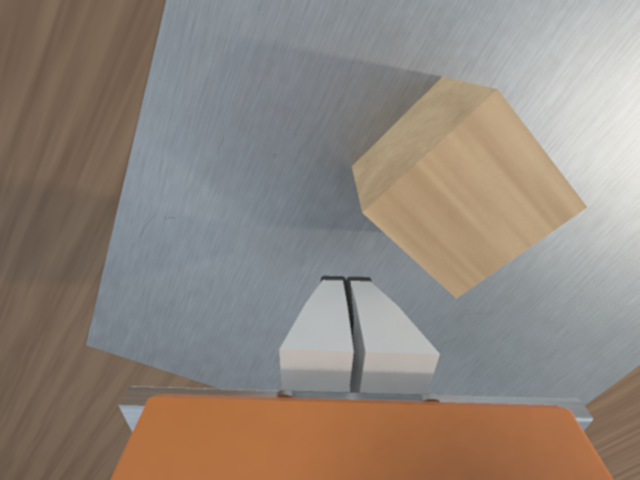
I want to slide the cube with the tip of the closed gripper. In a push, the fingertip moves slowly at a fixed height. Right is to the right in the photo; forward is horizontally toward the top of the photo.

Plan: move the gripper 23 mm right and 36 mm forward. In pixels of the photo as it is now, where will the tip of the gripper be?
[420, 203]

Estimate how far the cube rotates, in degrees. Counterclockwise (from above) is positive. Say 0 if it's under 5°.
-20

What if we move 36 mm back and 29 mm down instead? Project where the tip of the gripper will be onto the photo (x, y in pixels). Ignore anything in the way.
[338, 314]
